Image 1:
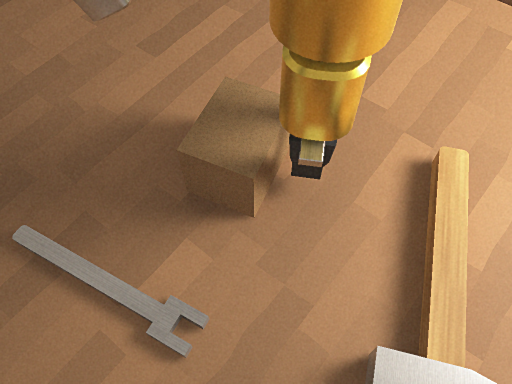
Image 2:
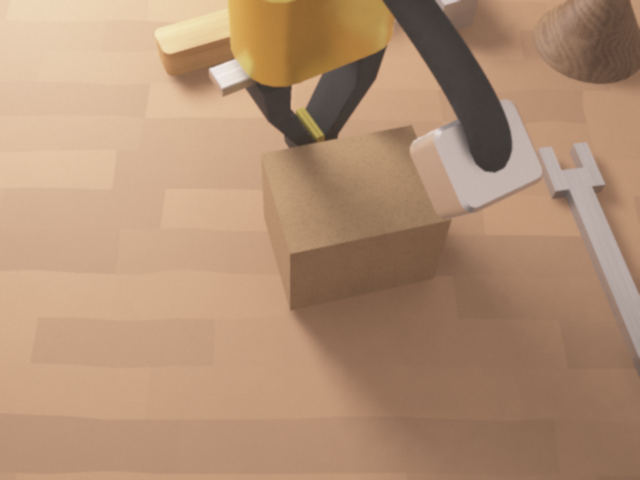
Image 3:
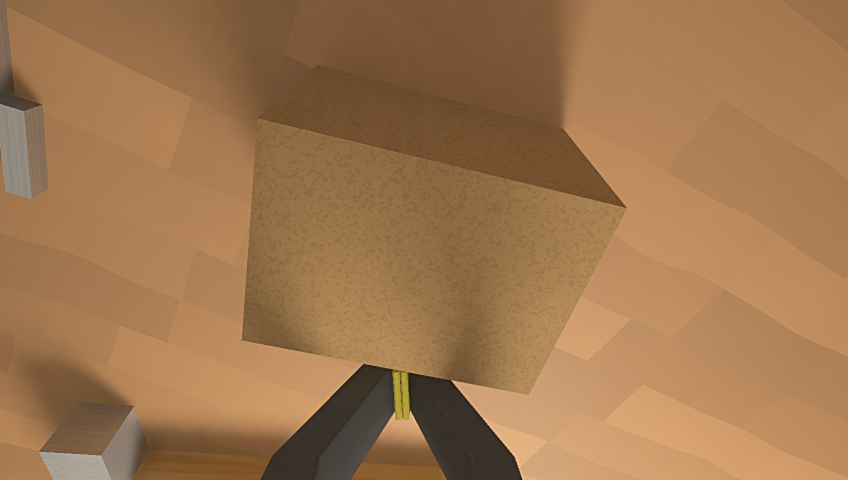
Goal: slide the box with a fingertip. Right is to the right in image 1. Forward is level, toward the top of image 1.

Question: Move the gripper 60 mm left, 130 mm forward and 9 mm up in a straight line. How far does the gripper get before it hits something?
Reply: About 10 mm
